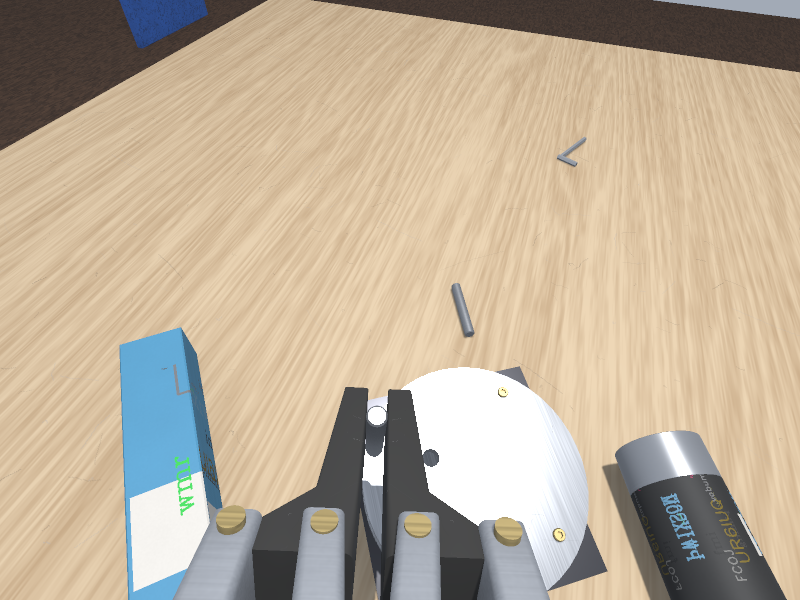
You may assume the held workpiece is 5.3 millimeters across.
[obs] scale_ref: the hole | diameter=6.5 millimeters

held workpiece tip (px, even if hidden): [374, 448]
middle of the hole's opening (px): [430, 457]
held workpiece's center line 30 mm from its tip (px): [376, 422]
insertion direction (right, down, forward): [-0.06, 0.52, 0.85]
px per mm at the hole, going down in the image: 2.8
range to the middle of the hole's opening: 17.3 cm
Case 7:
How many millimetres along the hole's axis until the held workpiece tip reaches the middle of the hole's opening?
Hard to tell when looking along the axis: probably 20 to 38 mm. A side view would help.
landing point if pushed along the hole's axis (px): [372, 466]
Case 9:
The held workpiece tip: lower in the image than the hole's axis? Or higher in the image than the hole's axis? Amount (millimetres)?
lower, 3.5 mm
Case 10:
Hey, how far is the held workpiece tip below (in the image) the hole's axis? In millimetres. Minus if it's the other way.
3.5
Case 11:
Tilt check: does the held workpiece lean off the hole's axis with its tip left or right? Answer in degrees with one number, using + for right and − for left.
0
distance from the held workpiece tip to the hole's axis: 21.9 mm
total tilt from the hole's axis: 1 degree
